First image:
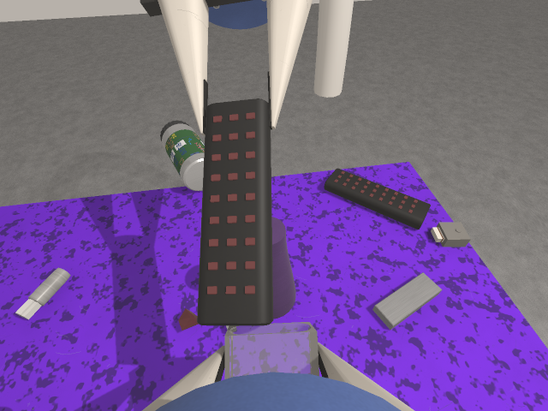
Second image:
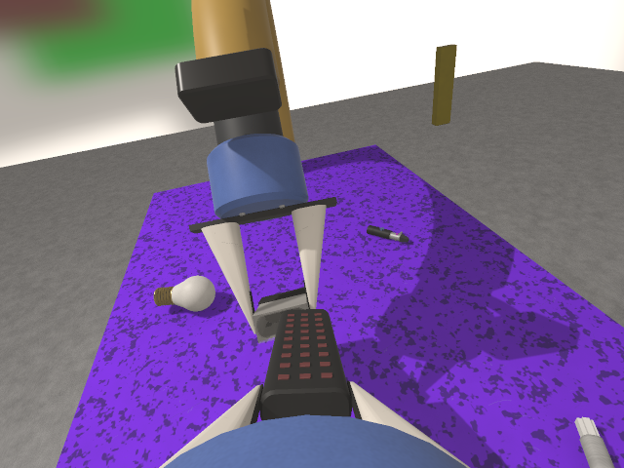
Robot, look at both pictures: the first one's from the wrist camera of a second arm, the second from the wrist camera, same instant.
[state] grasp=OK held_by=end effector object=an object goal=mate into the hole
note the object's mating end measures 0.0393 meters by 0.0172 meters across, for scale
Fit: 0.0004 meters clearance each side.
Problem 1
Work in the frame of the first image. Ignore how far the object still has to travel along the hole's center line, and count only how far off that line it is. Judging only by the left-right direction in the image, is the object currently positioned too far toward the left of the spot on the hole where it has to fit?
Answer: Yes
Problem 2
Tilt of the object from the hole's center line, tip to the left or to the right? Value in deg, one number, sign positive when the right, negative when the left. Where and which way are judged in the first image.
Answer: -1
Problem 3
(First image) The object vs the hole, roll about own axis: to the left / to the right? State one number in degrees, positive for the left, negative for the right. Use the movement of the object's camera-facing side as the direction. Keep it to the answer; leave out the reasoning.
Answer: 12
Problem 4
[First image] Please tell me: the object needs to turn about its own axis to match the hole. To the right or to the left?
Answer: right
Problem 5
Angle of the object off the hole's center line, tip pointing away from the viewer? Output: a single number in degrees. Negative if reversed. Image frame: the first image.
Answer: -4
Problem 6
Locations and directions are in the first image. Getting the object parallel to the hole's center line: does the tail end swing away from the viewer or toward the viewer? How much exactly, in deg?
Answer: 4° toward
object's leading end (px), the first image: (235, 323)
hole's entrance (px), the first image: (270, 328)
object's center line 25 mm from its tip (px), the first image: (236, 273)
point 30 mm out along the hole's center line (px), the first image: (268, 269)
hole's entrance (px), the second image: (282, 323)
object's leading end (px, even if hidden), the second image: (304, 319)
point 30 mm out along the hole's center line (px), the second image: (280, 333)
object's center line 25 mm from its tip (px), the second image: (304, 330)
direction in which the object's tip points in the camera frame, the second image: [-0.03, -0.05, 1.00]
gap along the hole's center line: 3.0 mm
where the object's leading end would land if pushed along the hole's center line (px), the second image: (304, 318)
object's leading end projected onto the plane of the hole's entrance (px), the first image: (235, 329)
